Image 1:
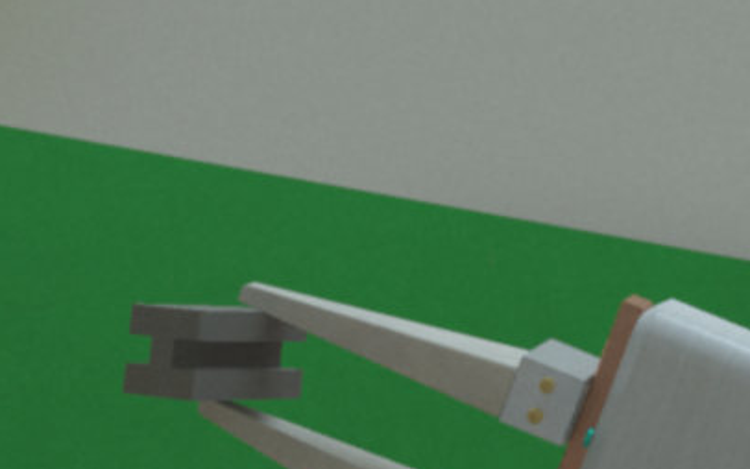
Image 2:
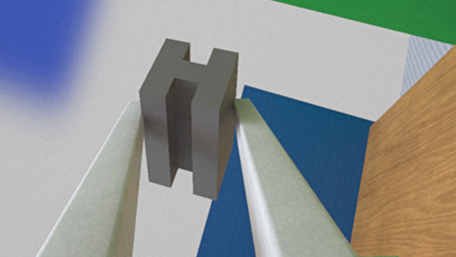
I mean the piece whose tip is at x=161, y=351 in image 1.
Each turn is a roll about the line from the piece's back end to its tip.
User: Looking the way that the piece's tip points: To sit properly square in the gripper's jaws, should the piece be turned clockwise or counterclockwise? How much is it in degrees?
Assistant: Counterclockwise, 19°
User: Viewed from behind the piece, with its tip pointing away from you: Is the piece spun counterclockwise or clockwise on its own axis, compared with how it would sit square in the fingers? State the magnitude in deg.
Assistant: Clockwise, 19°
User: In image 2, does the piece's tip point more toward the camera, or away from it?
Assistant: Away
